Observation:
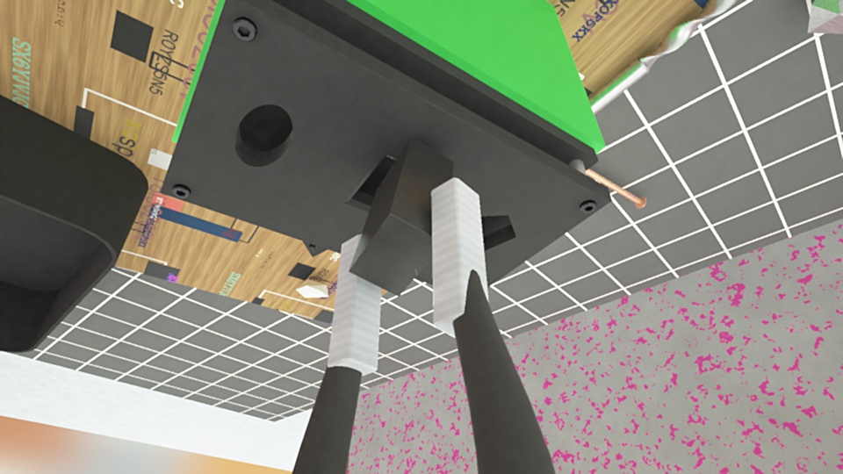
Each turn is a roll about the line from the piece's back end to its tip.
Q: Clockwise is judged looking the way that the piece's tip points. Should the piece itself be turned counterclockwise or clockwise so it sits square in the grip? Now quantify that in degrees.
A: 19 degrees clockwise
